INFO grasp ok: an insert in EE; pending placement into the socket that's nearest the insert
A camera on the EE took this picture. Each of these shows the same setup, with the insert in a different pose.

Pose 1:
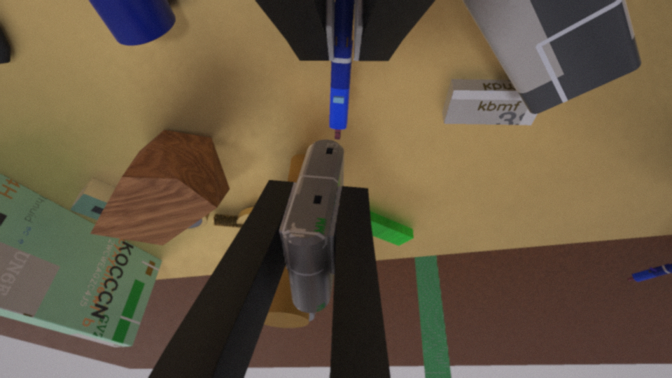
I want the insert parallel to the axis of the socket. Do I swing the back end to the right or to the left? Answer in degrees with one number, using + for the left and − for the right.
3
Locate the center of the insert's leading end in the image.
[337, 137]
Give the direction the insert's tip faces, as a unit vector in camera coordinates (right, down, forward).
[-0.04, 0.76, 0.65]
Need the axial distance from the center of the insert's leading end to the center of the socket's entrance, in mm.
6 mm

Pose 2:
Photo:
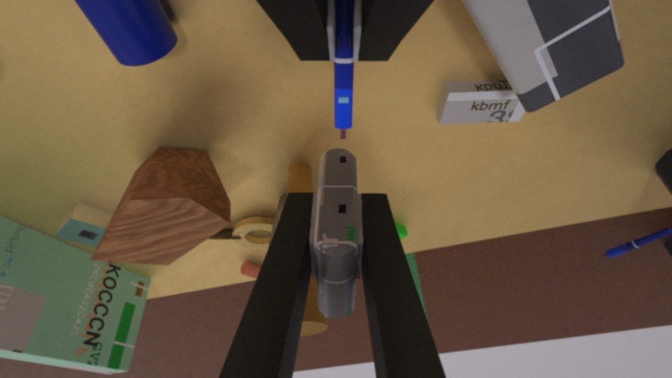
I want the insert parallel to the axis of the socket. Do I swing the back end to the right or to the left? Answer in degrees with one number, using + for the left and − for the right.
0
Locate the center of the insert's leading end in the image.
[343, 136]
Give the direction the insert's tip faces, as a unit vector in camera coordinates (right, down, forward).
[0.00, 0.75, 0.66]
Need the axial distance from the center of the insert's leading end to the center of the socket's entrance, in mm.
11 mm

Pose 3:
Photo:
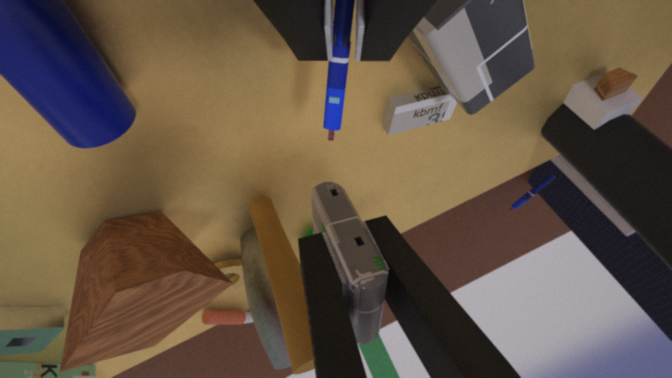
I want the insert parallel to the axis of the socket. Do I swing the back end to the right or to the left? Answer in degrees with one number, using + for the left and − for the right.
6
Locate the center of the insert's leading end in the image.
[331, 138]
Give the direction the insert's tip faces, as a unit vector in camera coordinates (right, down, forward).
[-0.10, 0.78, 0.62]
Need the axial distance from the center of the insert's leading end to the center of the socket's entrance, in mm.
26 mm
